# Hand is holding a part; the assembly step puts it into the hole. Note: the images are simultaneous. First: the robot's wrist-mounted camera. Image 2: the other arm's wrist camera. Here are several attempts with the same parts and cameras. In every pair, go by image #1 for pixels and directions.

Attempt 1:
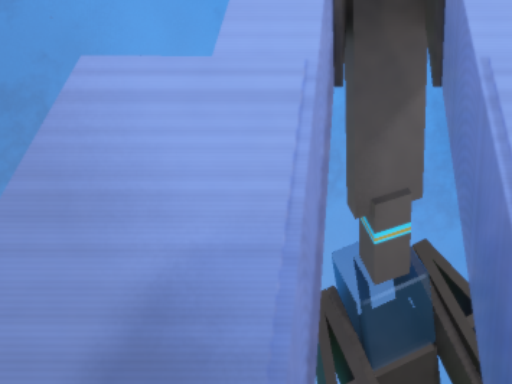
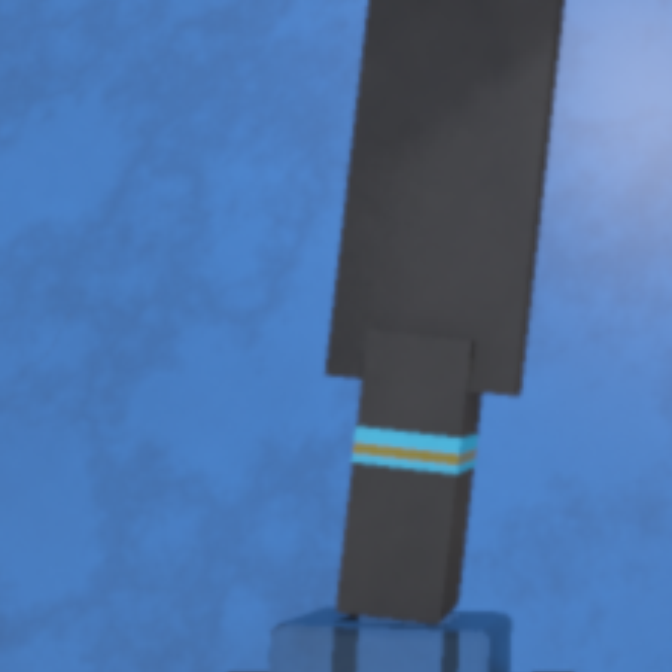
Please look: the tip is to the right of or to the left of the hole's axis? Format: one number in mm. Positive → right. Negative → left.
0.8
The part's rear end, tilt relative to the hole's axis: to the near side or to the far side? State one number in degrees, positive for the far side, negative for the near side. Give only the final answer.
-3.1
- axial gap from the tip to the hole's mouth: 0.6 mm

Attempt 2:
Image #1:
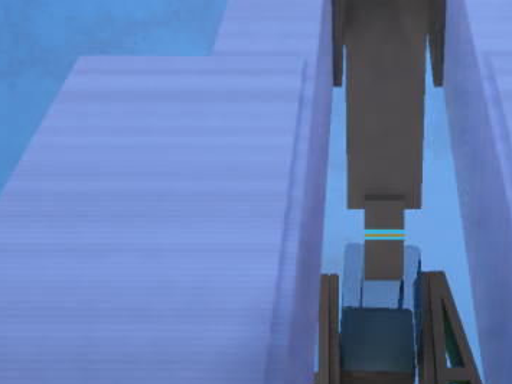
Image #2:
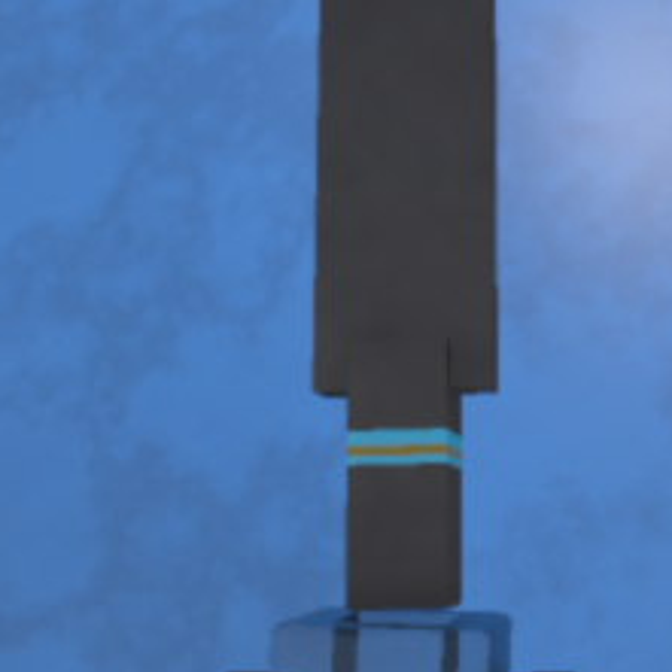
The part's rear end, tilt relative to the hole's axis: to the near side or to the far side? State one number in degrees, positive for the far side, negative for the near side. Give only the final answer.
2.8
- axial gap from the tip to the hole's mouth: 0.5 mm
